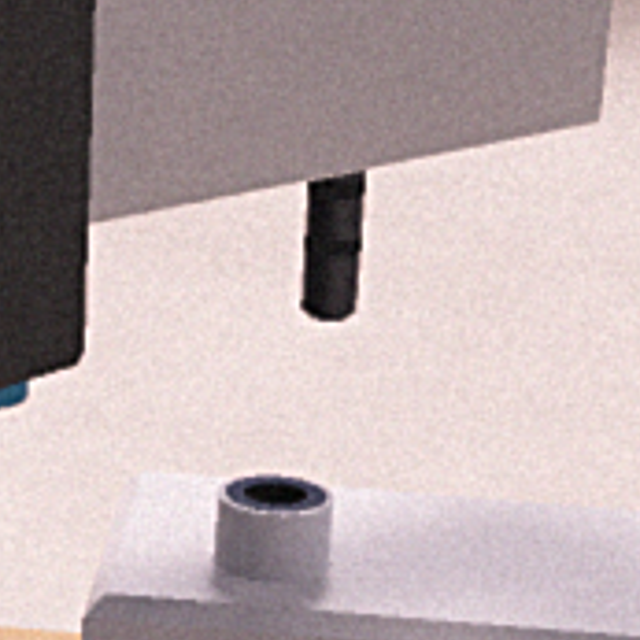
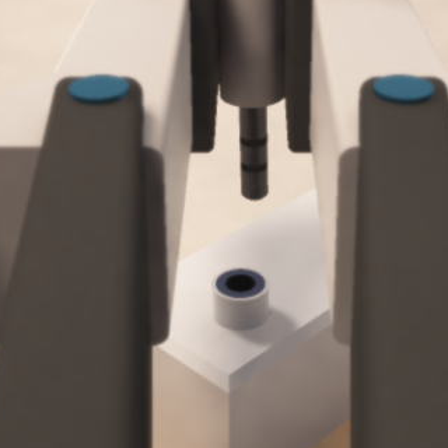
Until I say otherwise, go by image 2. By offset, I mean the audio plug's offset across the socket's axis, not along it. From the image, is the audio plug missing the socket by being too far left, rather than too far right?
No

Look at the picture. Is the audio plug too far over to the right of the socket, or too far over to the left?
right

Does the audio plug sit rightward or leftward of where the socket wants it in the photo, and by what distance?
Rightward, 2 mm

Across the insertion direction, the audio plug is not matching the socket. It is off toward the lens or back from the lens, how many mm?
Back from the lens, 2 mm.
